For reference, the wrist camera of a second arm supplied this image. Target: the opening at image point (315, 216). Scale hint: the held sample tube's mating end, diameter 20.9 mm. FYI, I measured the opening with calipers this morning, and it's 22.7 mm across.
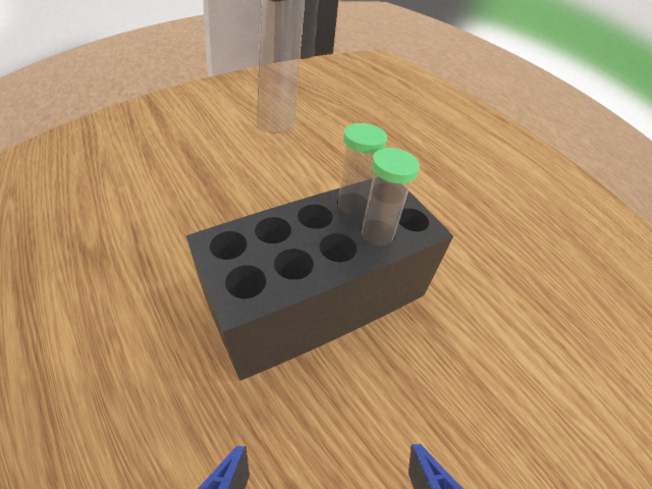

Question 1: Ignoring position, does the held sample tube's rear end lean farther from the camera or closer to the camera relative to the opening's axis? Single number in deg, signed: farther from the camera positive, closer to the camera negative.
12
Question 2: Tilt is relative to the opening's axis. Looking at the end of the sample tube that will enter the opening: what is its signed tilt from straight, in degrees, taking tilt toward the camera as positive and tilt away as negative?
12°
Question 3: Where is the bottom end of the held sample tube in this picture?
(275, 127)
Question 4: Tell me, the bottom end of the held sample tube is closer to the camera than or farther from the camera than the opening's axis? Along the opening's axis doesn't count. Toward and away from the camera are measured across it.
farther
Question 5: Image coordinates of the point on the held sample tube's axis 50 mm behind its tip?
(280, 37)
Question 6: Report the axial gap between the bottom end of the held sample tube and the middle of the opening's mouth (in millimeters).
59.5 mm
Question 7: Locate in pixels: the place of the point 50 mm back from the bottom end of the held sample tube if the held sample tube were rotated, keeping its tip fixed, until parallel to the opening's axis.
(276, 40)
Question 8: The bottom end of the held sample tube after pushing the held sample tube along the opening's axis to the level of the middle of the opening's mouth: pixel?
(276, 207)
